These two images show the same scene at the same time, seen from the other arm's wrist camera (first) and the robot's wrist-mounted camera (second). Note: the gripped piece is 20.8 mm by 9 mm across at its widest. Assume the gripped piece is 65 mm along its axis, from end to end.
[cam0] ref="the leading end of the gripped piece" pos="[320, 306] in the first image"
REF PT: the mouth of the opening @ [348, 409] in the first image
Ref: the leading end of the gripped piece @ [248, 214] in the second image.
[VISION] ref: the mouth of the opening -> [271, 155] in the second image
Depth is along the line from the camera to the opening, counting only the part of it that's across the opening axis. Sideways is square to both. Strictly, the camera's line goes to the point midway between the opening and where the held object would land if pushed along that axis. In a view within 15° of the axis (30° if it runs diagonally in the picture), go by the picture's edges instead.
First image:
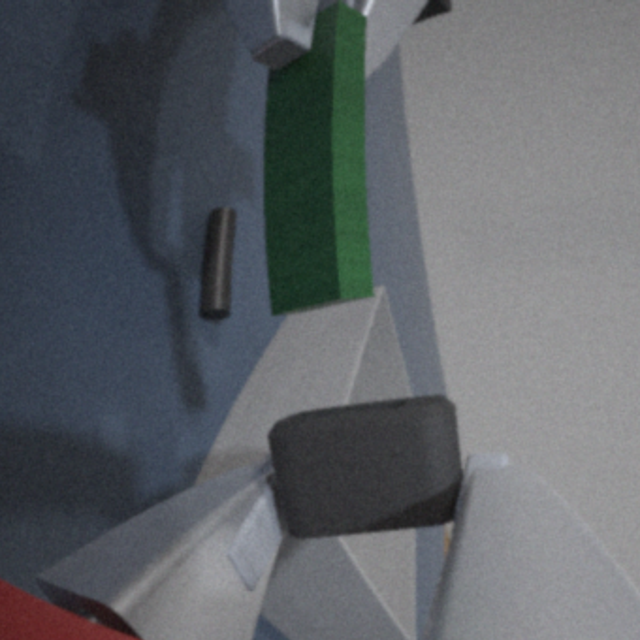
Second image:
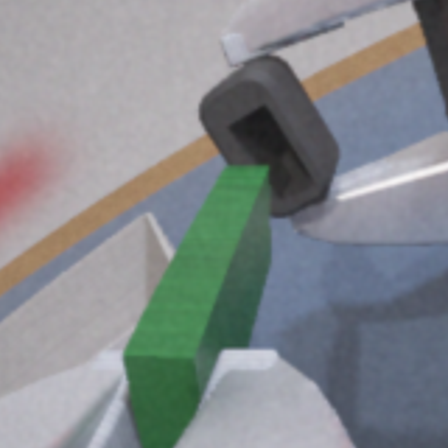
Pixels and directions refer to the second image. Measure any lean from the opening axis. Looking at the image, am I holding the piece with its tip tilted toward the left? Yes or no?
Yes
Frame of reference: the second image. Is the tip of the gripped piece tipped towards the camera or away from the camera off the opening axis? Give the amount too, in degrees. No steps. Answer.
2° away
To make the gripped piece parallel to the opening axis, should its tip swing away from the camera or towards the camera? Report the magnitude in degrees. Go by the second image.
2° towards
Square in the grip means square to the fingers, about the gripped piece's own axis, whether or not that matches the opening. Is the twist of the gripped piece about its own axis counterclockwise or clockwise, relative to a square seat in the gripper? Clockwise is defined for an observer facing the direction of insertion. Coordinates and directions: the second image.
Clockwise
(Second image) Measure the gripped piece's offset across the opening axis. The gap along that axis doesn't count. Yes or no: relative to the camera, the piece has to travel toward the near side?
Yes
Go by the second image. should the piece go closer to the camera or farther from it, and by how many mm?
closer to the camera, 5.7 mm
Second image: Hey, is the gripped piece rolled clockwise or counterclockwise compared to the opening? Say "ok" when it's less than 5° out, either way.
Clockwise
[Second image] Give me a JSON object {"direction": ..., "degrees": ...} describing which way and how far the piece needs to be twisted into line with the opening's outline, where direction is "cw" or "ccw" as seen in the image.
{"direction": "ccw", "degrees": 31}
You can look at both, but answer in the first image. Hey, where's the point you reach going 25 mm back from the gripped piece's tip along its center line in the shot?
[312, 185]
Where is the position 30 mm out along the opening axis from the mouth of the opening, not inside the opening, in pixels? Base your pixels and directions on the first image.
[333, 250]
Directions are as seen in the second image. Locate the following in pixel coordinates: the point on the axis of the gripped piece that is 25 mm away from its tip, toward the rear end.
[225, 272]
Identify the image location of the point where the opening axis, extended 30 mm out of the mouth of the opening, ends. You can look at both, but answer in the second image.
[242, 207]
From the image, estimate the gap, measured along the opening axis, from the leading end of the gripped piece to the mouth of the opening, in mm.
20.3
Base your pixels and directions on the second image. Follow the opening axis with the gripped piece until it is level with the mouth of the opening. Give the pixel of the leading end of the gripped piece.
[267, 179]
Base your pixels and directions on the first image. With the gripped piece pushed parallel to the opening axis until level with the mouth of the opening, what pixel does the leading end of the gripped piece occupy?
[331, 409]
